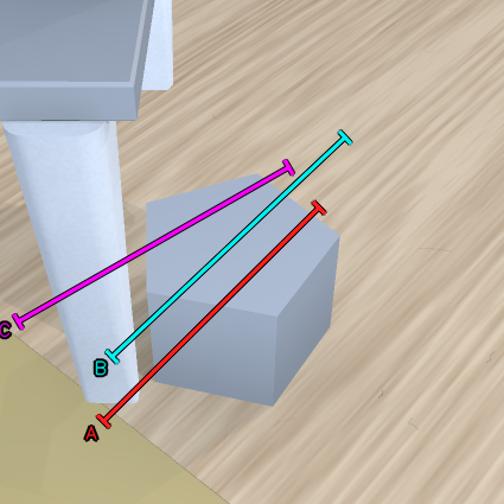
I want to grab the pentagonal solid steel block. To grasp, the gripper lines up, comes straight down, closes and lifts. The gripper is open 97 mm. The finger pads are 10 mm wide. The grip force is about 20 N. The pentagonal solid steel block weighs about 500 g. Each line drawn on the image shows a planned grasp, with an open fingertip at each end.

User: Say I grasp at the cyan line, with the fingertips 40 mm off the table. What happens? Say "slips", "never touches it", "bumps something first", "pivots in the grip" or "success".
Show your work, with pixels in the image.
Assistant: Open fingertips: (112, 356) and (345, 137)
Way in: clear.
Between the pads: nothing. They close 4 mm short of it.
Answer: never touches it
